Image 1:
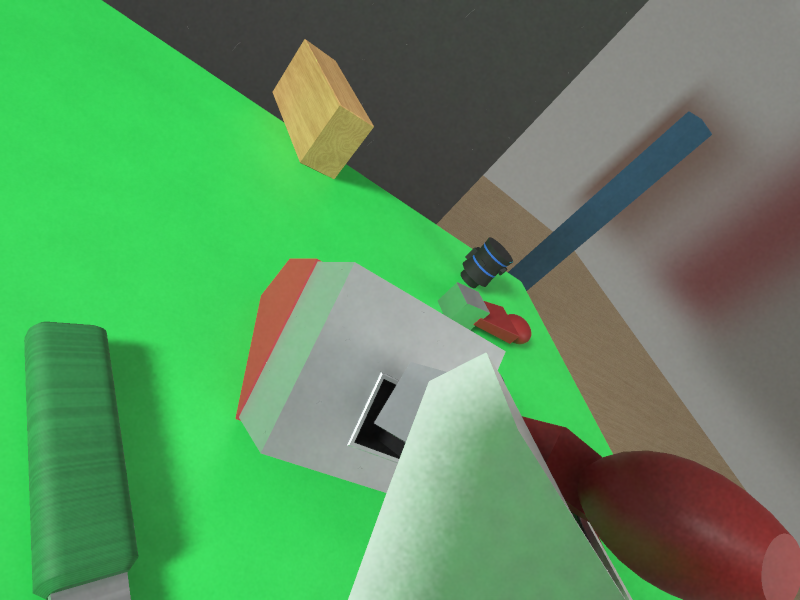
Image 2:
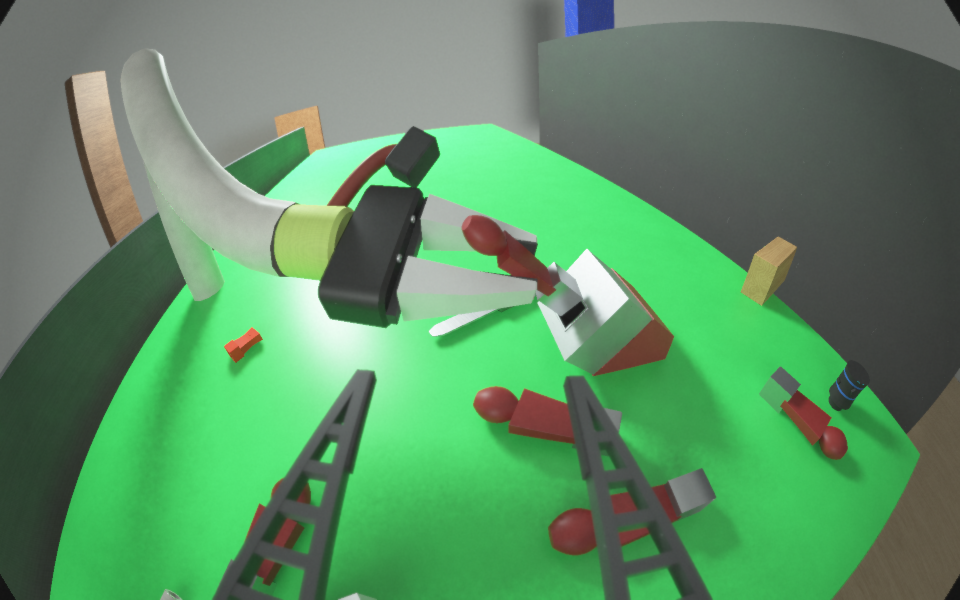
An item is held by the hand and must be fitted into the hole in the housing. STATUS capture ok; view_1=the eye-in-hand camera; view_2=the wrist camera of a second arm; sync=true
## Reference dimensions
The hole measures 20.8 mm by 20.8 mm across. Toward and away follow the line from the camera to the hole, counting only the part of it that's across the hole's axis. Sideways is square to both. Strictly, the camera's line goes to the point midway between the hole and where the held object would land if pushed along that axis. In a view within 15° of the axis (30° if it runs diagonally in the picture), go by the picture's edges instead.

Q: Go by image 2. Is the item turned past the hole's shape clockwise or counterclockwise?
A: clockwise
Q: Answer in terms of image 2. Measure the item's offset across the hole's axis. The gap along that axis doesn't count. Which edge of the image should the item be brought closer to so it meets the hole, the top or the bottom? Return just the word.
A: bottom
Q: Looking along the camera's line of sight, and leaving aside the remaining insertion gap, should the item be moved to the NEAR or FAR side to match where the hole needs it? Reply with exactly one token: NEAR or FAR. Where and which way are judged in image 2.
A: FAR
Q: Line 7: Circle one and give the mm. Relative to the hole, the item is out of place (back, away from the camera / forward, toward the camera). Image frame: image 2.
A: Forward, toward the camera, 1.4 mm
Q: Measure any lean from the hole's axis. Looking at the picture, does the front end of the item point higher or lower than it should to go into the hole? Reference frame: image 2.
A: lower
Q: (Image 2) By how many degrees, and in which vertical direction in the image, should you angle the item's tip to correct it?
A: 3° up
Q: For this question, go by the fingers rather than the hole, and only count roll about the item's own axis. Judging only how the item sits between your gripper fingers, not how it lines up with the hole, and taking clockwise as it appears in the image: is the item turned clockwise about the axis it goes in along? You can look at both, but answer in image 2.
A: No
